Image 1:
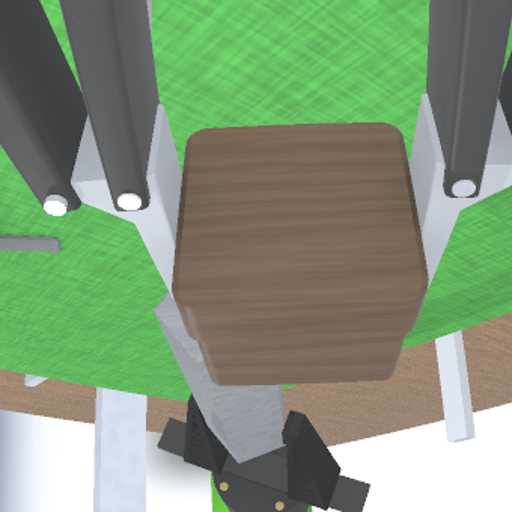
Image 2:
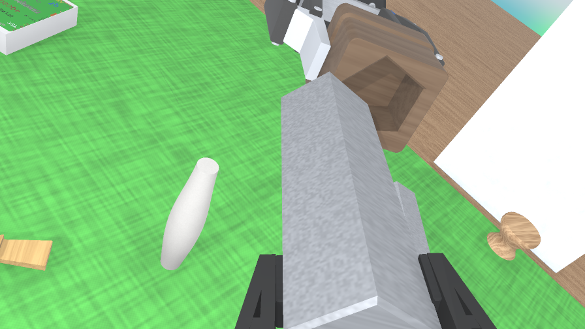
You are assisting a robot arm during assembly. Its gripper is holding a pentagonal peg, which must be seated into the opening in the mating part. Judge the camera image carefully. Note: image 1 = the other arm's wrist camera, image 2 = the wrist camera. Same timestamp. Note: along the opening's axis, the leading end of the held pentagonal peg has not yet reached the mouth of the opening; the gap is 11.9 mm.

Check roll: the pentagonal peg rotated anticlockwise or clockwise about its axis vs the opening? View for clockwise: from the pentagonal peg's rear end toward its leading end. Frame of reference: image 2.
clockwise
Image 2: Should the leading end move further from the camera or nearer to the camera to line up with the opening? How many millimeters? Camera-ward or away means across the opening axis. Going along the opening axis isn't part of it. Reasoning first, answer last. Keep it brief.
Image 2: leading end at (322, 111), opening at (378, 100)
Image 1: leading end at (215, 303), opening at (300, 305)
Let g be the gap along the axis, d the offset away from image 2's camera, and s the offset to the right in image 2
s ≈ -25.3 mm
In image 2 it looks -4.0 mm out along the axis: 0.5 g + 0.86 d + 0.1 s = -4.0
In image 1 it looks -1.5 mm out along the axis: 0.49 g - 0.69 d + 0.53 s = -1.5
Solving: g = 12.0 mm, d = -8.7 mm
Answer: 8.7 mm further
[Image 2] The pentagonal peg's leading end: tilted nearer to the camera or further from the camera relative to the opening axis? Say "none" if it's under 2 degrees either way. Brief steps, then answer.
Leading end at (322, 111)
50 mm back along its center line: (333, 183)
If it were straight, that would be at (332, 183)
The difference has a component of 0.5 px further from the camera
At about 2.26 px/mm, that's 0.5 / 2.26 = 0.2 mm
Its rear end leans asin(0.2 / 50) = 0° that way
Answer: none
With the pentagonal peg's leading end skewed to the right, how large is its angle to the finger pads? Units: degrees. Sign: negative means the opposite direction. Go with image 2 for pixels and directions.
0
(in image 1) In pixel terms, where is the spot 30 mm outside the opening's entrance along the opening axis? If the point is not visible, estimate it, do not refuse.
(301, 352)
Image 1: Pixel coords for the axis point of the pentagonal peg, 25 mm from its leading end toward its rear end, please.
(226, 340)
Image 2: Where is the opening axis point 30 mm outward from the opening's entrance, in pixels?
(391, 135)
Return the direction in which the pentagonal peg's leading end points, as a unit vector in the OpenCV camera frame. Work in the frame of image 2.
[-0.03, -0.59, 0.81]
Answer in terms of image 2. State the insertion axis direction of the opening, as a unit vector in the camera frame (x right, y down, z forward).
[-0.02, -0.59, 0.81]
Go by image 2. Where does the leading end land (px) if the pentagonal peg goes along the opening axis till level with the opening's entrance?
(320, 99)
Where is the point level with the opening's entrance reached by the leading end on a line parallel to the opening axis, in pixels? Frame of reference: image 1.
(210, 282)
